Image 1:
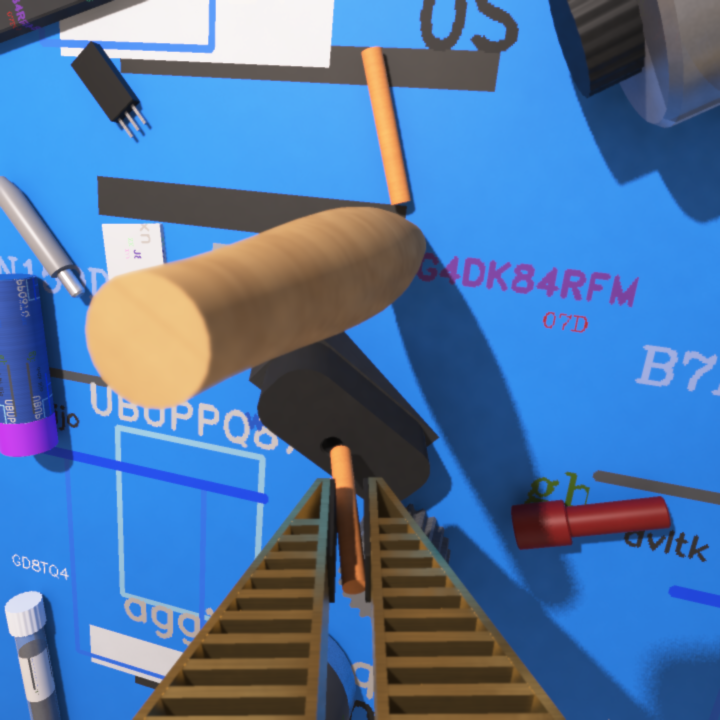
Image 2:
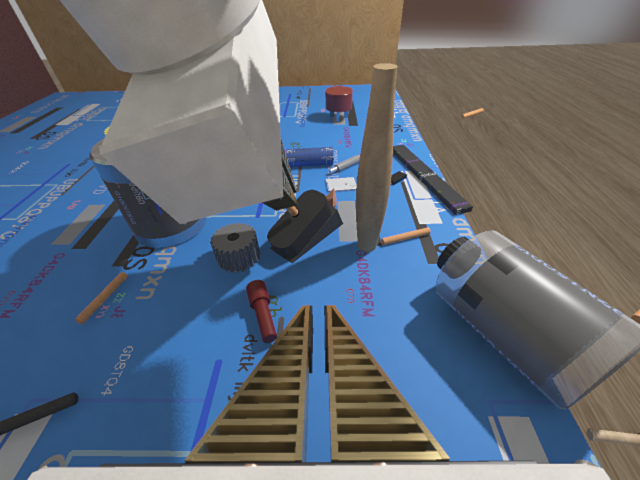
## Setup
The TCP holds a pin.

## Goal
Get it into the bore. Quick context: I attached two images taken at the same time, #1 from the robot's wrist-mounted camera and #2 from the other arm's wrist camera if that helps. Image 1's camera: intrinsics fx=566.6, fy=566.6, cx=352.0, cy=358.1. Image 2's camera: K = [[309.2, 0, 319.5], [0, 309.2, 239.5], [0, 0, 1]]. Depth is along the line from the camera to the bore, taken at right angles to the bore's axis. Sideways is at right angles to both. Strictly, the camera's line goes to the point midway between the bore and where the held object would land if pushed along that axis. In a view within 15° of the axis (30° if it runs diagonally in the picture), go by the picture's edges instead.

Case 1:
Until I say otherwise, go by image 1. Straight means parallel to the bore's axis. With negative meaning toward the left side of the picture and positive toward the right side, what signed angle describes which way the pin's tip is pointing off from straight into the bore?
-6°

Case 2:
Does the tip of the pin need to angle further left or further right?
Further right

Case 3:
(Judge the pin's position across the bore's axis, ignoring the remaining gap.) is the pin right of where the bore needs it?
yes

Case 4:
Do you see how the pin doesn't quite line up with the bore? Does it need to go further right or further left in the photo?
It needs to go further left.

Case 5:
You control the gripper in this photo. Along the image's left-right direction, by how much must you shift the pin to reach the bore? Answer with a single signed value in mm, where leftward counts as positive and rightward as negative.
+3 mm

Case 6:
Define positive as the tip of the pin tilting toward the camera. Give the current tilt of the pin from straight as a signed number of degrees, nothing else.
6

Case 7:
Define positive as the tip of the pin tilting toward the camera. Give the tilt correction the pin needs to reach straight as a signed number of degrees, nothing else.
-6

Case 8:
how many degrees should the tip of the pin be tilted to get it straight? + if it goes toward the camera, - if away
-6°

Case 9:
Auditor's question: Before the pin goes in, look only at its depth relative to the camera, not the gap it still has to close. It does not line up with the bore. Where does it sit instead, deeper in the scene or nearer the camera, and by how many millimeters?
Nearer the camera, 1 mm

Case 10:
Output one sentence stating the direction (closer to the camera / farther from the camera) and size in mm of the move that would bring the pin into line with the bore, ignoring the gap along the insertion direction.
Move it 1 mm farther from the camera.
